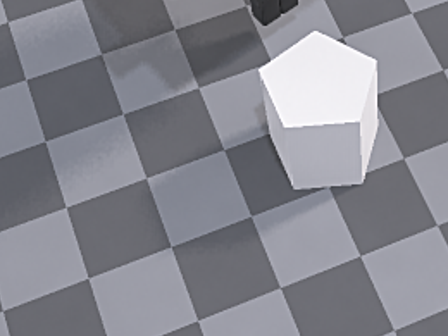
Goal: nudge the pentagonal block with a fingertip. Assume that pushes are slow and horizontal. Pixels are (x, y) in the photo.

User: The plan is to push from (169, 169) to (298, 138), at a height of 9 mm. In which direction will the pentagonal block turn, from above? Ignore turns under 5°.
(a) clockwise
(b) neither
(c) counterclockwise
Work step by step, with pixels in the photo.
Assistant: In the photo, it goes mostly right.
The center of mass is at (322, 115). Projected to the push's height, it's at (324, 133).
The push's line passes through the center of mass.
Pushing right, through the center of mass, slides it with almost no turn.
Answer: b
